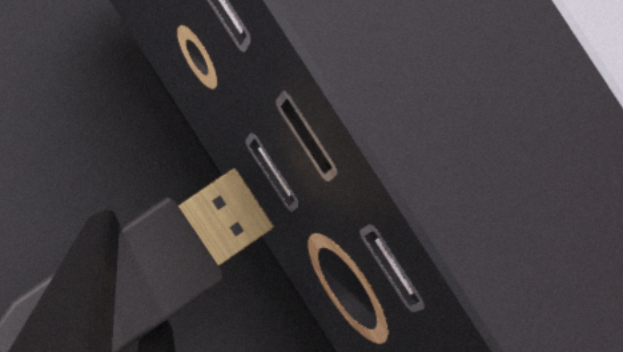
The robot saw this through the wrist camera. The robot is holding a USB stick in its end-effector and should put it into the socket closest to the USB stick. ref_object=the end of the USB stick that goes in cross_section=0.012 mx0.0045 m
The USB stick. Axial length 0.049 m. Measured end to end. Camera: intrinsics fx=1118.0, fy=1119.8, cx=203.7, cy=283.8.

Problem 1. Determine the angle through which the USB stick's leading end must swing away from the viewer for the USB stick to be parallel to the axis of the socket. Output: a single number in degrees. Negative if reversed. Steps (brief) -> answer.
If it were straight, the USB stick would be seen about 74° from end-on
It's seen about 74° from end-on
Its tail end leans 74 - 74 = 0°
=> 0

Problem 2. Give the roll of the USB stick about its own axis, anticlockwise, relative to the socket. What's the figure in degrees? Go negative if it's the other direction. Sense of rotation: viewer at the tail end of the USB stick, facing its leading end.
-6

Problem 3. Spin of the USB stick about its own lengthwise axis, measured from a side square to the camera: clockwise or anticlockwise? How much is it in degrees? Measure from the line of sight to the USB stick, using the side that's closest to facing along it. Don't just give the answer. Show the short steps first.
Across its leading end, its midline runs from [232, 169] to [271, 228]
Square to the camera, that would run from [231, 169] to [271, 228]
So it's rolled about 2° clockwise
=> Clockwise, 2°

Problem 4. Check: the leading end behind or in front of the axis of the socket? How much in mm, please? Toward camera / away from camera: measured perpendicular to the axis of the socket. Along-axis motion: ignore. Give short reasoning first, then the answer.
Leading end at [251, 198], socket at [271, 172]
Gap along the axis ≈ 5.3 mm
Pushed straight in, it lands at [277, 182]
Its miss has a component of 0.7 px away from the viewer
Scale that way ≈ 1.8 px/mm
Offset = 0.7 / 1.8 = 0.4 mm
=> Behind, 0.4 mm

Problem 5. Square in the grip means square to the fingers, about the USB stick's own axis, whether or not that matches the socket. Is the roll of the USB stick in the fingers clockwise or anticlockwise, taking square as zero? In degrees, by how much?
Anticlockwise, 21°

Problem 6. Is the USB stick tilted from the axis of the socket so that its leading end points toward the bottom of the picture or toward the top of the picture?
Up

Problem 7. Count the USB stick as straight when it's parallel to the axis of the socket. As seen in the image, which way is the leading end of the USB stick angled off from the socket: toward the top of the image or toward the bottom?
top

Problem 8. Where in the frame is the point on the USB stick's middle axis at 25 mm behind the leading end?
[131, 281]

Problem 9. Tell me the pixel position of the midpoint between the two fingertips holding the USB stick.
[131, 272]

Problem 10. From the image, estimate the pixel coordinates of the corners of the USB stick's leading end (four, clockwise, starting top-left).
[228, 171], [235, 167], [274, 227], [267, 229]

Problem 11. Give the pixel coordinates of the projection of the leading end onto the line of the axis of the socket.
[246, 188]

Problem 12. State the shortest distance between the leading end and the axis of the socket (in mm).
2.0 mm
